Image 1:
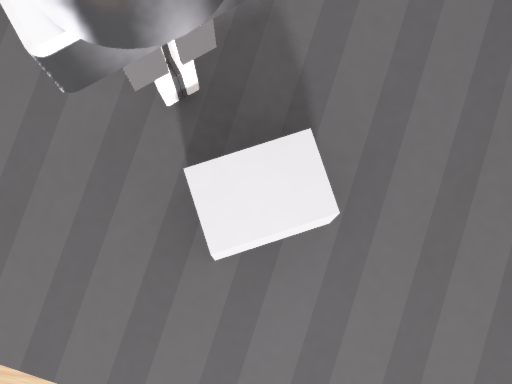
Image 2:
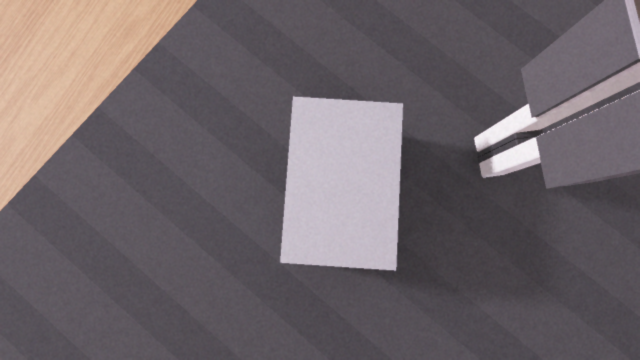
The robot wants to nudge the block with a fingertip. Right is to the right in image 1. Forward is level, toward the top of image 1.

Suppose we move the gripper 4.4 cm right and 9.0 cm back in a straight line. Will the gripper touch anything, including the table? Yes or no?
Yes
